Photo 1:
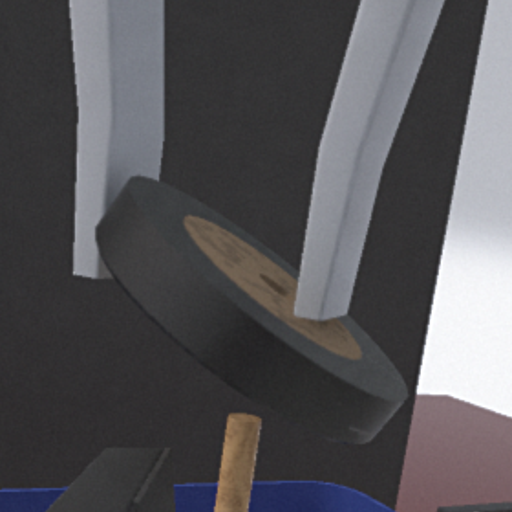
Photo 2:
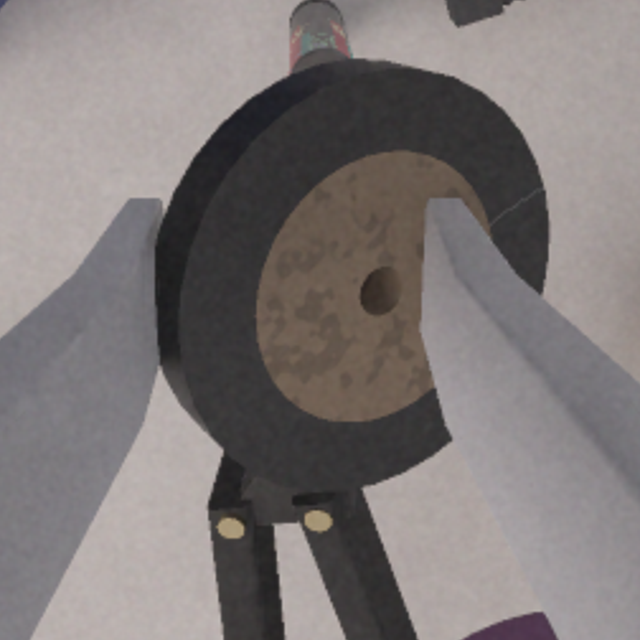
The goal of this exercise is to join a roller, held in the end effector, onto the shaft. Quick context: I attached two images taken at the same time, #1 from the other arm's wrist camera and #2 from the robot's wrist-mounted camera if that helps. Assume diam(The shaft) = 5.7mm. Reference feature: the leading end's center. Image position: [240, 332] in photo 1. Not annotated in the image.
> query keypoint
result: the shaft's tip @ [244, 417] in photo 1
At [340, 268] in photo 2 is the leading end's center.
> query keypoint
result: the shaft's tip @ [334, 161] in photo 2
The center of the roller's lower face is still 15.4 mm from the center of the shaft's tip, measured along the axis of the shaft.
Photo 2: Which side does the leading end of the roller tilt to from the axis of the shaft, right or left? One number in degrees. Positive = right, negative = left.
-30
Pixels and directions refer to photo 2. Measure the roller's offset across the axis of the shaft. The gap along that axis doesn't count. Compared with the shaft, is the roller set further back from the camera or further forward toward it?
Further back
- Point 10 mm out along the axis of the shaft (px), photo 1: [253, 360]
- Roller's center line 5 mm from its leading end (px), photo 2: [362, 280]
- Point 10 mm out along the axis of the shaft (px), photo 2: [337, 181]
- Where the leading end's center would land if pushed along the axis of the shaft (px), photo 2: [336, 229]
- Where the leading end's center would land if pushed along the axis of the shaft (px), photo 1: [226, 428]
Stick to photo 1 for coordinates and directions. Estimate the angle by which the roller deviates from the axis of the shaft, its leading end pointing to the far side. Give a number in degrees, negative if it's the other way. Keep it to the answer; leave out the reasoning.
+9
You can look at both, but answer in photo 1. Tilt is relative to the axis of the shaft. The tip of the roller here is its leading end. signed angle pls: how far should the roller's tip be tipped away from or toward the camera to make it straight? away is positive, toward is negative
-9°
